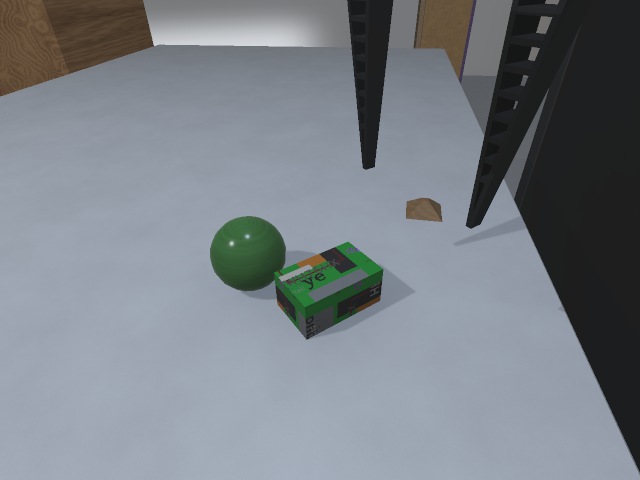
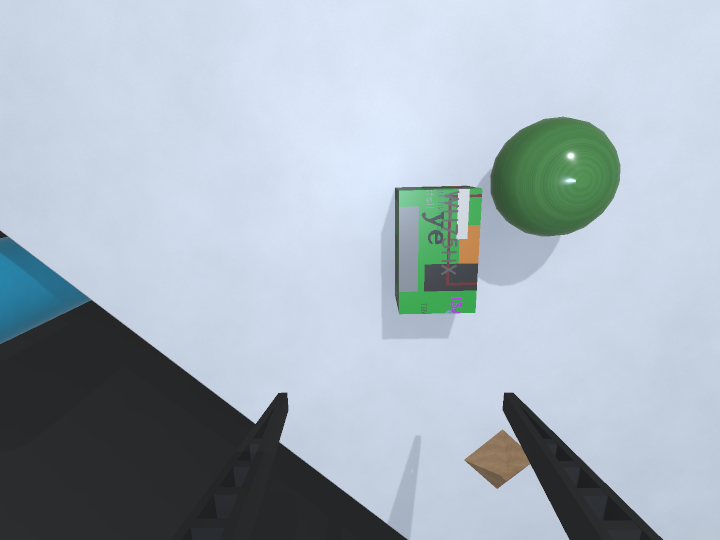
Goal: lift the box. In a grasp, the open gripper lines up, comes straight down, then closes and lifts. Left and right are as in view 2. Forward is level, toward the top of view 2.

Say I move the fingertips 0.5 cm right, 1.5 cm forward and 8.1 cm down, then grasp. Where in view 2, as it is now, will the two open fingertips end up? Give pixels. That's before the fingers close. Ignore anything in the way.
(322, 296) and (465, 295)

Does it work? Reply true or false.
false
